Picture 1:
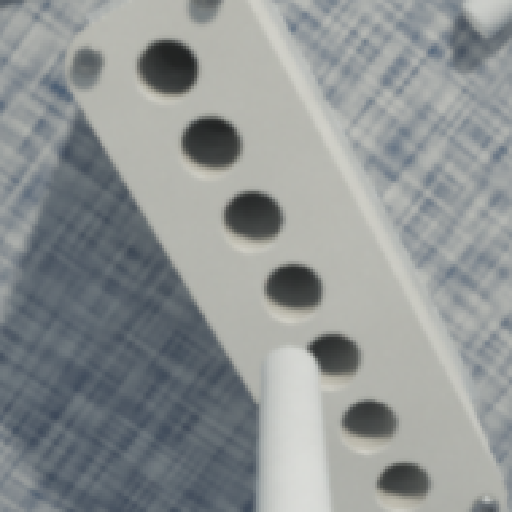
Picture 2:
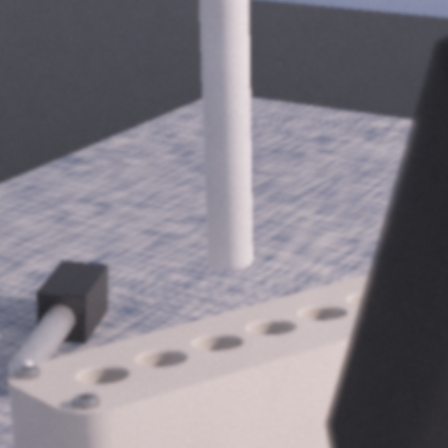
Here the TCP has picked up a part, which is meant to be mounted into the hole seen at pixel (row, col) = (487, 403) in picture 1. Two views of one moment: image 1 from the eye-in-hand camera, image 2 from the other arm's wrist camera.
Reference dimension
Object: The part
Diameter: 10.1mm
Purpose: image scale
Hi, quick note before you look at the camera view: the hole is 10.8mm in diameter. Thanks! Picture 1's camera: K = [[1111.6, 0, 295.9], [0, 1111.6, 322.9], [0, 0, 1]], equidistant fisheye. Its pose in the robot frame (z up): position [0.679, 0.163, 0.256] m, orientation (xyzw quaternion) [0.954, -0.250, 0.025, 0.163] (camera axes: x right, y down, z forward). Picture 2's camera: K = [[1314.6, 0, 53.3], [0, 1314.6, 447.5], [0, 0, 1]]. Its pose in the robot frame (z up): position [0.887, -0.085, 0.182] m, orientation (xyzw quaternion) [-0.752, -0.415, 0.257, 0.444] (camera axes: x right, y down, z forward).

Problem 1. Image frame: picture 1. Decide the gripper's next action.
Move the part 17.2 mm right and 35.4 mm farther from the camera. Then slide it straight in.
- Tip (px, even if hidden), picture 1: x=289, y=371
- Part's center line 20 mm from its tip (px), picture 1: x=290, y=421
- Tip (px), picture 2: x=230, y=264
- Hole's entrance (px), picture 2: x=102, y=374
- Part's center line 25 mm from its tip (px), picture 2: x=227, y=153
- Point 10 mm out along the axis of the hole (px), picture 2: x=100, y=330
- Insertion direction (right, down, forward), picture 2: [0.08, 0.92, 0.39]
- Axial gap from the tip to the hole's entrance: 15.4 mm
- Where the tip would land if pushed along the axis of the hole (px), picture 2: x=231, y=329
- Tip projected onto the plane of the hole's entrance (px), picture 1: x=287, y=339
